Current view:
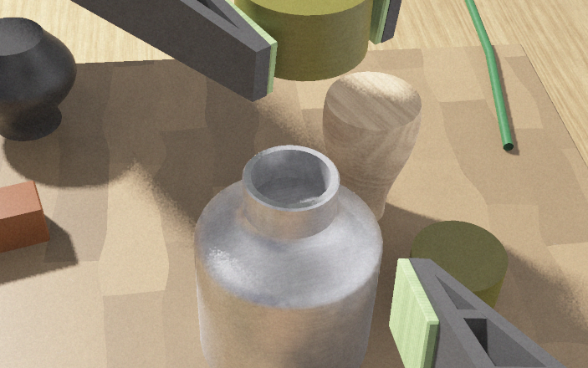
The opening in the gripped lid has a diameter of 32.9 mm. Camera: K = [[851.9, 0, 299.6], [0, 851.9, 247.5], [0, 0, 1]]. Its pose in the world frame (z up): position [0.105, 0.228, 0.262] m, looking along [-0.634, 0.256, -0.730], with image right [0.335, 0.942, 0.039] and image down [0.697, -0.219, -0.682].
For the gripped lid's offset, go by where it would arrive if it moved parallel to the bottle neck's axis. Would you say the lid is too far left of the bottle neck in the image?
No
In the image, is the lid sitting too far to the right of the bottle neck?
Yes
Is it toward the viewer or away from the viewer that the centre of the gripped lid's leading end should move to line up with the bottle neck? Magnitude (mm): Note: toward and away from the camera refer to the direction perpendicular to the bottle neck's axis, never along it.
7 mm toward
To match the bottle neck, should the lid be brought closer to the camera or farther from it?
Closer
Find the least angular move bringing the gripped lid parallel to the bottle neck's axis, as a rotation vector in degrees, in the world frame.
[0, 0, 0]
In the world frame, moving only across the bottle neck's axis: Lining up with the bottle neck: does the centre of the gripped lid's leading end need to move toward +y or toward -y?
-y
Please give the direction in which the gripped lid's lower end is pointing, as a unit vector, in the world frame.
[0.00, 0.00, -1.00]
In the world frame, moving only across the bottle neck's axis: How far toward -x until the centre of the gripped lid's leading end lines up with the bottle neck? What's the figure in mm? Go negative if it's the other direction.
-6
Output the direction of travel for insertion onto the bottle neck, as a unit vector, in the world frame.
[0.00, 0.00, -1.00]
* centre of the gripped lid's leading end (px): (301, 42)
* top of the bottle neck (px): (291, 175)
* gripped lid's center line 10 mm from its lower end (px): (303, 11)
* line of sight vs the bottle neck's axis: 48°
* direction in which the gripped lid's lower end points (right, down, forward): [-0.04, 0.68, 0.73]
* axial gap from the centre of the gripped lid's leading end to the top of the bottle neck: 44 mm
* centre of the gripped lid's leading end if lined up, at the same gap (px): (296, 57)
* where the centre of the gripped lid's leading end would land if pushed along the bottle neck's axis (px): (295, 160)
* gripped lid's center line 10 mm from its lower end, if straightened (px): (303, 11)
